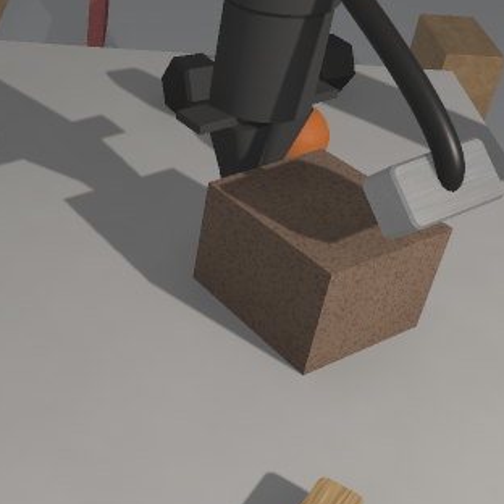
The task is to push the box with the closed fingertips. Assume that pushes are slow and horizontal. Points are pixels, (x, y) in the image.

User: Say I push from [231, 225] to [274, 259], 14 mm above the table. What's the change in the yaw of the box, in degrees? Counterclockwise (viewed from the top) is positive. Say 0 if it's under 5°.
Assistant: 0
